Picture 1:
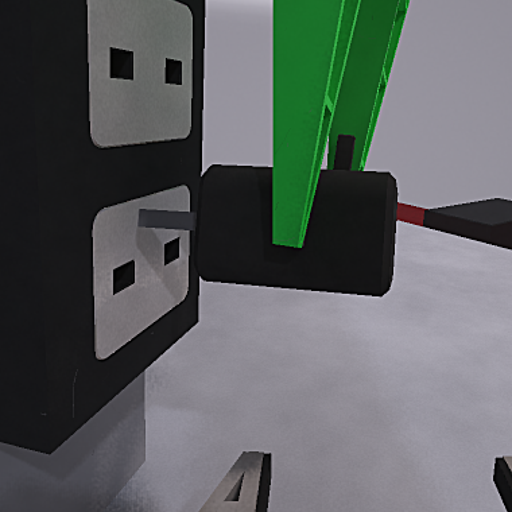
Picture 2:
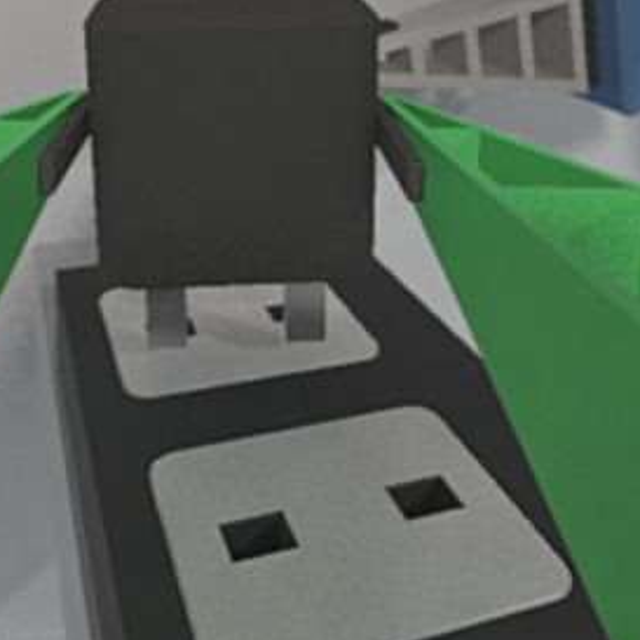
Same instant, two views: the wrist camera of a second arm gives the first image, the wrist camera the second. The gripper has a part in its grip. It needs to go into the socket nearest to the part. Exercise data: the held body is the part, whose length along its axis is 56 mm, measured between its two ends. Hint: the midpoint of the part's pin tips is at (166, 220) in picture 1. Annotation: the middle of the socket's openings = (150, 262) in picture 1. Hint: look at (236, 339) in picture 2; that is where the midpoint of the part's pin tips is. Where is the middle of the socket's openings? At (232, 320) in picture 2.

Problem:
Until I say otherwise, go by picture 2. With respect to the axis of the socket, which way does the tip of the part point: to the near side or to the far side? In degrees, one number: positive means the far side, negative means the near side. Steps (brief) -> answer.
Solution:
If it were straight, the part would be seen about 59° from end-on
It's seen about 56° from end-on
Its tail end leans 59 - 56 = 3° to the near side, so its tip points to the far side
So: 3
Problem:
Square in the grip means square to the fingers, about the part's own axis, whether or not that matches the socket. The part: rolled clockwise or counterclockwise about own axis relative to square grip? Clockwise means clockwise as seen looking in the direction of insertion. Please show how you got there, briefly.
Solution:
Across its tip, its midline runs from (148, 343) to (323, 335)
Square in the fingers, that would run from (149, 340) to (323, 338)
So it's rolled about 3° counterclockwise
So: counterclockwise
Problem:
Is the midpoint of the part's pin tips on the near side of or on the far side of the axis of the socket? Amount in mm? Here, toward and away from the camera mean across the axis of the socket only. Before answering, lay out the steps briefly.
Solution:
Picture 2: tip at (236, 339), socket at (232, 320)
Picture 1: tip at (166, 220), socket at (150, 262)
Let g be the gap along the axis, d the offset away from picture 2's camera, and s the offset to the right in picture 2
s ≈ 0.7 mm
In picture 2 it looks -2.9 mm out along the axis: 0.87 g + 0.49 d = -2.9
In picture 1 it looks -11.0 mm across the axis (down is positive): 1.0 d + 0.06 s = -11.0
Solving: g = 2.9 mm, d = -11.0 mm
So: 11.0 mm to the near side
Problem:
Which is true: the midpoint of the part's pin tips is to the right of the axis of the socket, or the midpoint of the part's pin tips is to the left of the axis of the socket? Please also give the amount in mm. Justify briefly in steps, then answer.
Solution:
Tip at (236, 339), socket at (232, 320)
Gap along the axis ≈ 2.9 mm
Pushed straight in, it lands at (236, 356)
Its miss has a component of 4.4 px right
Scale that way ≈ 5.91 px/mm
Offset = 4.4 / 5.91 = 0.7 mm
So: 0.7 mm right
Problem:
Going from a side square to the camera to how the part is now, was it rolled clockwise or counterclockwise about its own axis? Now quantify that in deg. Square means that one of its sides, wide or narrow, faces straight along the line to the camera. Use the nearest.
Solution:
2° counterclockwise
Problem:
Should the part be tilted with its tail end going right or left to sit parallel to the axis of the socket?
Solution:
right
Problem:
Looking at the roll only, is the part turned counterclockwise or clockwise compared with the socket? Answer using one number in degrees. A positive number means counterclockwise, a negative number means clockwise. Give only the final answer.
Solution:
-14
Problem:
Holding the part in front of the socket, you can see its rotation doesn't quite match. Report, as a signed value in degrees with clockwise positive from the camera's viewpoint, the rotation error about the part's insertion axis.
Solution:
+14 degrees
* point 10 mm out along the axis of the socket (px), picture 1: (186, 268)
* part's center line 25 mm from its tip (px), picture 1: (263, 226)
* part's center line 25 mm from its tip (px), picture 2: (233, 195)
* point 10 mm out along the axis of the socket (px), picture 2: (232, 266)
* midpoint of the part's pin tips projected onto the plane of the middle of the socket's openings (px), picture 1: (155, 218)
